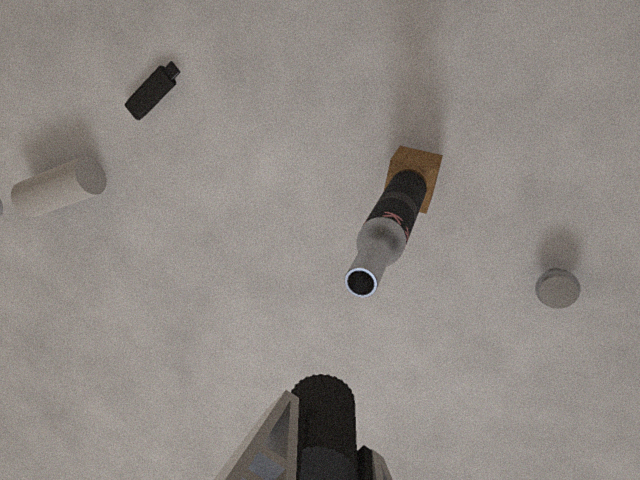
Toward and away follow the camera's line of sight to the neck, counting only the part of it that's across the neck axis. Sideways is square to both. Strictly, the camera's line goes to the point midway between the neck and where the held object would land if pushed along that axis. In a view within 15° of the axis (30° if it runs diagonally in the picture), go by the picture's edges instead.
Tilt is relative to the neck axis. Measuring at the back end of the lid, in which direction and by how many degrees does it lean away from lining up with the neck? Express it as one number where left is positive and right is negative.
-13°

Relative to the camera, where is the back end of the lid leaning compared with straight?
Toward the camera

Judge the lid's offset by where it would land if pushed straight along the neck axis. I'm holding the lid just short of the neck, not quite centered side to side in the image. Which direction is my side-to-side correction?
Leftward.

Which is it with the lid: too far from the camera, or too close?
Too far from the camera, 5.2 mm.
